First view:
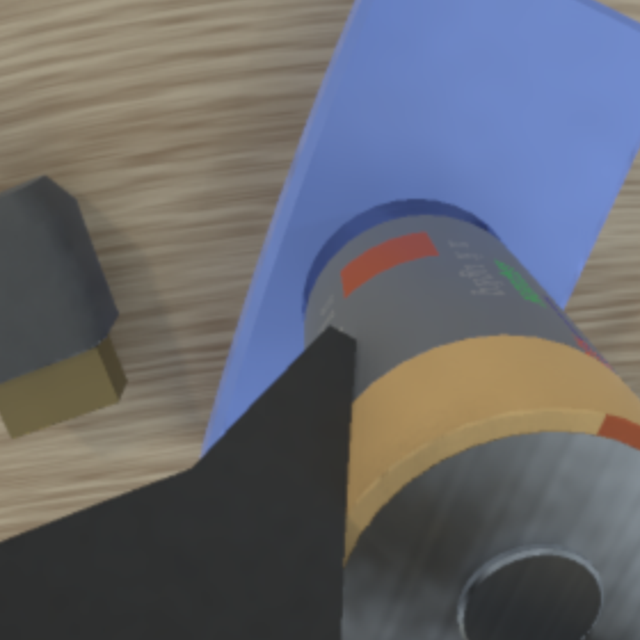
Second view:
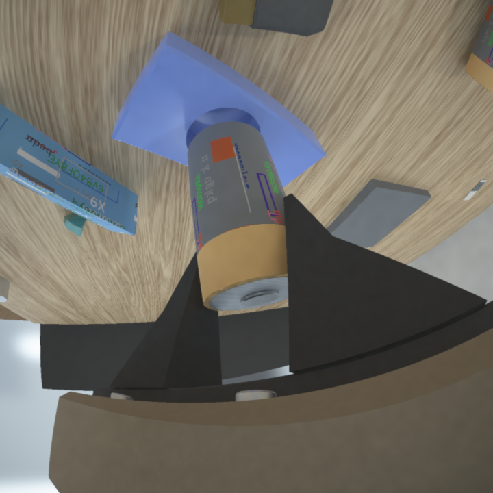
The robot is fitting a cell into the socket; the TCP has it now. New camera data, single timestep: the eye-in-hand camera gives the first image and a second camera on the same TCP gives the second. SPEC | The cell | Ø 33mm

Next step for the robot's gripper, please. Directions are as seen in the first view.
It's lined up and straight, so push it straight in.
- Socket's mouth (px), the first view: (413, 306)
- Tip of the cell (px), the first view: (421, 328)
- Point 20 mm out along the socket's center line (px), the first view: (432, 355)
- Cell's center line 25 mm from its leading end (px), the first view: (451, 404)
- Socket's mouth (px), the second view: (223, 138)
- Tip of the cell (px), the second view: (226, 153)
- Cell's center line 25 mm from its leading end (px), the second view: (237, 198)
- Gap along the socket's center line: 0.98 cm
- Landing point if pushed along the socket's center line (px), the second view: (223, 138)
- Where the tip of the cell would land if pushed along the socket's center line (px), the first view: (413, 306)
